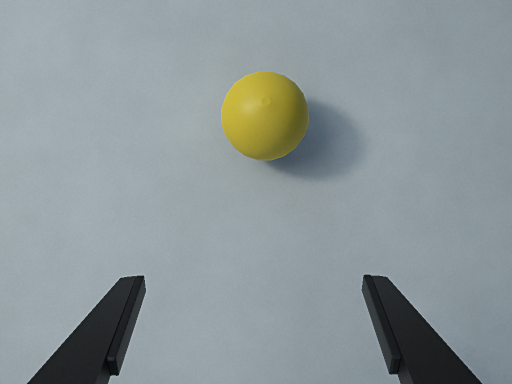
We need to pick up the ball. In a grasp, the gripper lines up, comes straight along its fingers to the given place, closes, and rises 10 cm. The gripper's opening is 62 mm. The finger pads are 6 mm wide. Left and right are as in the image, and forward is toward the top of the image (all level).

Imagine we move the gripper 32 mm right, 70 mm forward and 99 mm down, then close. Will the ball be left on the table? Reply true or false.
true

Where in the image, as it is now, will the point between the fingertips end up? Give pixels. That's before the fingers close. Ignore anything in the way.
(315, 138)

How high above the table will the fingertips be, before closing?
22 mm
